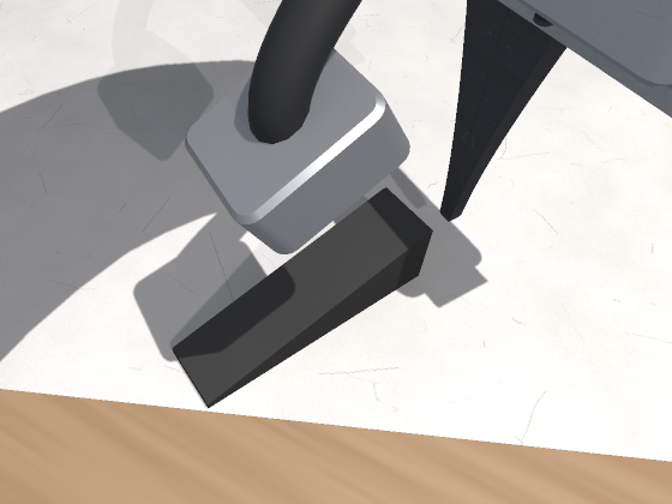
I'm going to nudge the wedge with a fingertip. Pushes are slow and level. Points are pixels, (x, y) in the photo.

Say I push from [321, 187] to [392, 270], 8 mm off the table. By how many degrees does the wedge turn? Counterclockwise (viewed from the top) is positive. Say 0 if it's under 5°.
-26
